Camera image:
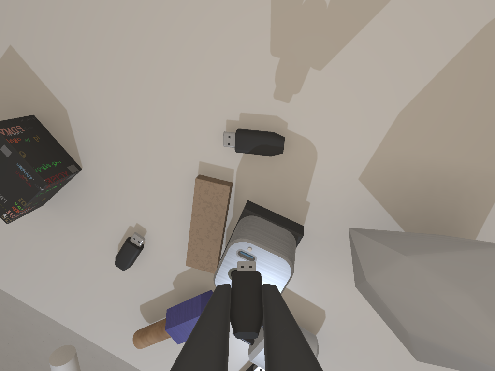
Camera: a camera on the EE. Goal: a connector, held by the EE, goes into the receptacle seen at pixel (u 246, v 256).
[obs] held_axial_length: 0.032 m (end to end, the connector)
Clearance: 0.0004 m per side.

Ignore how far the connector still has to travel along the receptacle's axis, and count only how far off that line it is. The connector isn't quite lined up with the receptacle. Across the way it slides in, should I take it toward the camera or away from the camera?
away
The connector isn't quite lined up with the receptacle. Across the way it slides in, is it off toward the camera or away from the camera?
toward
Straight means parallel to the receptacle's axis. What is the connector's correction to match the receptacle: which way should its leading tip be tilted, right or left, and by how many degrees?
Right, 15 degrees
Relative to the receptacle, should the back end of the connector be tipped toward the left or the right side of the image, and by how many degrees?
Toward the left side, 15 degrees
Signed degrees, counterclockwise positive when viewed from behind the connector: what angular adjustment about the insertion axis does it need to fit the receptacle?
-21
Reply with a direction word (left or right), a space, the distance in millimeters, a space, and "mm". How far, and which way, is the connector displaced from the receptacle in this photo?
right 1.0 mm
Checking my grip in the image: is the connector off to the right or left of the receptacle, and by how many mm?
Right, 1.0 mm
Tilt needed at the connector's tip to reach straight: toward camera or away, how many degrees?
Away, 12°
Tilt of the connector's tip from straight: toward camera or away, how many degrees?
Toward, 12°
